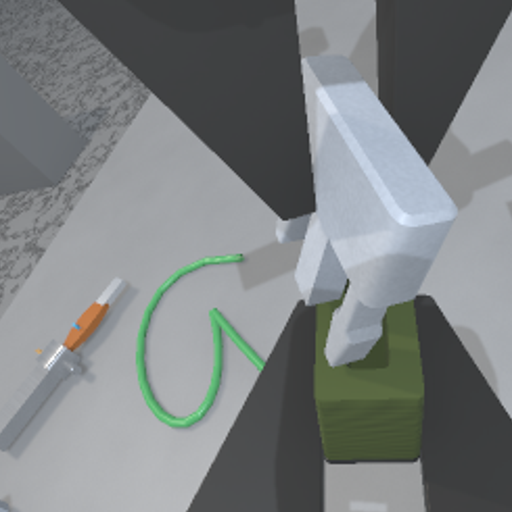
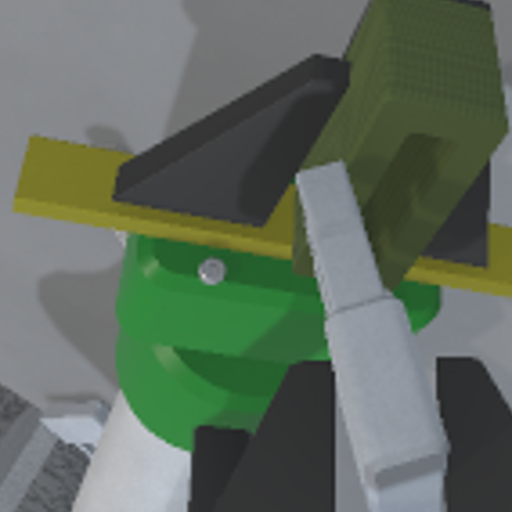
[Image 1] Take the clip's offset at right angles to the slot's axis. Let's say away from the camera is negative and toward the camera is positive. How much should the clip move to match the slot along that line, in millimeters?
-2.0 mm
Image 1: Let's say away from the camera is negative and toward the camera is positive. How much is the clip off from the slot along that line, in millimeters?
+2.0 mm
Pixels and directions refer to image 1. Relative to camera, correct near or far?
Far
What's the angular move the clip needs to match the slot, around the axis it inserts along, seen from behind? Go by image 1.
23 degrees clockwise
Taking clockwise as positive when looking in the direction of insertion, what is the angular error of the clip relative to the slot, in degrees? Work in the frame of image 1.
-23°
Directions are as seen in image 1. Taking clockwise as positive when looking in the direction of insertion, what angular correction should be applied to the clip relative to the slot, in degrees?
23°
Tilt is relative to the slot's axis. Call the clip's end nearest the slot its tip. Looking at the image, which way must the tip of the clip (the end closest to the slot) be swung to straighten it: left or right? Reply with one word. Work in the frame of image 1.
right
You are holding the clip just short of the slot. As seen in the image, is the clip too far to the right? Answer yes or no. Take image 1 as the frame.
No
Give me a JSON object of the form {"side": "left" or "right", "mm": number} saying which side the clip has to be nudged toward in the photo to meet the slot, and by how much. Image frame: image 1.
{"side": "right", "mm": 9.1}
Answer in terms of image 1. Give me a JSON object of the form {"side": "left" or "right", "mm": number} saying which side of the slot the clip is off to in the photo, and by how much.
{"side": "left", "mm": 9.1}
